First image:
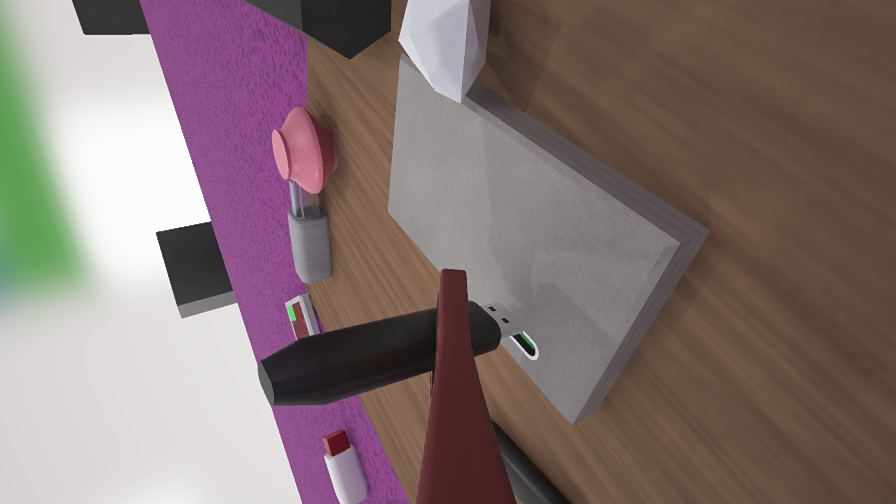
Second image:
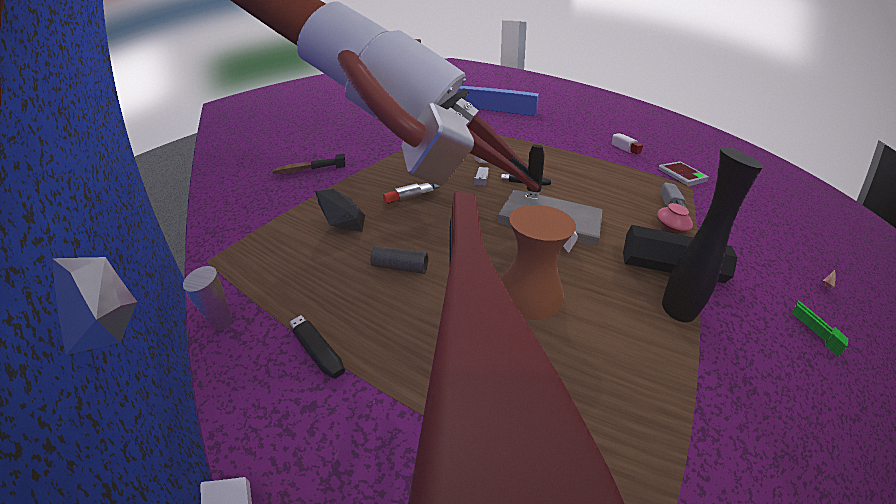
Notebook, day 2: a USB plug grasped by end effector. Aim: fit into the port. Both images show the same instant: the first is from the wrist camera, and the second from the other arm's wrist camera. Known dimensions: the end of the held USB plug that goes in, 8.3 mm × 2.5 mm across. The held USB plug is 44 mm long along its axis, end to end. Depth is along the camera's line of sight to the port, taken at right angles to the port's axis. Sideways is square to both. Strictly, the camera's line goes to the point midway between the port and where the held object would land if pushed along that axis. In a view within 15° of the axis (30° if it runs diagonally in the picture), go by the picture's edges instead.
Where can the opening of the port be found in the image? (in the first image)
(520, 337)
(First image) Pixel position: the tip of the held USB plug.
(509, 316)
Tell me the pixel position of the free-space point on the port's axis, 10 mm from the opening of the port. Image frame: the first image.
(479, 356)
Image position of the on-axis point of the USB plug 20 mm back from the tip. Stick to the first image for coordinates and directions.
(421, 340)
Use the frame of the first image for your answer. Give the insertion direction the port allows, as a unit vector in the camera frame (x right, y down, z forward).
[0.83, -0.25, 0.50]
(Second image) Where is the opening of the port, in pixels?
(531, 196)
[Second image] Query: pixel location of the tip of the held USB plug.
(533, 197)
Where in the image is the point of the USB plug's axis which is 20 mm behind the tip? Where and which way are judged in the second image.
(535, 175)
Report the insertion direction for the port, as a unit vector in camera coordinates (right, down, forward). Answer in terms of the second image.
[0.00, 0.81, 0.59]
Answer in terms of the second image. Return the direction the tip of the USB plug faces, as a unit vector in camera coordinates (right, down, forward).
[0.07, 0.70, 0.71]
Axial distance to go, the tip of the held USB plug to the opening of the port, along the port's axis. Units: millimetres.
2.8 mm
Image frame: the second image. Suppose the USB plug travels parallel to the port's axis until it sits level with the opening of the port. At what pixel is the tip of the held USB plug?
(532, 200)
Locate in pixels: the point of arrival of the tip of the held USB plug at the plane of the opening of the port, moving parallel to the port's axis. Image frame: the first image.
(520, 312)
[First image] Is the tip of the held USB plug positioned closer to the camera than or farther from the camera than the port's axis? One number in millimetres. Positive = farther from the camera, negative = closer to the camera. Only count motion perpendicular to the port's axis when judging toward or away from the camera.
-3.7
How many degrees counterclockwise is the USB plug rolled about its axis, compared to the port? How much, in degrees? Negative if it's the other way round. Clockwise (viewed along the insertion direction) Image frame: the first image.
7.3
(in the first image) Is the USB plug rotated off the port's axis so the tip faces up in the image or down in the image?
down
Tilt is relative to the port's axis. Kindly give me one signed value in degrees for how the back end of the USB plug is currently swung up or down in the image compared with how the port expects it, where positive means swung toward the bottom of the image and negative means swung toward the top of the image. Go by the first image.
-5.0°
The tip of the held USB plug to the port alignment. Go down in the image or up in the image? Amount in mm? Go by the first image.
4.4 mm down
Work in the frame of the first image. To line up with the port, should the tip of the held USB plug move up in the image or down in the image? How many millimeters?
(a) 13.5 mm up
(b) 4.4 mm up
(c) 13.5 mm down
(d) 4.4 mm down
d
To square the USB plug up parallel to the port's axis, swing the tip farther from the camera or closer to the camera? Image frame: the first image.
closer
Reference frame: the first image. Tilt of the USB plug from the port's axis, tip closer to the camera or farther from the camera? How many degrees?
8.7° farther
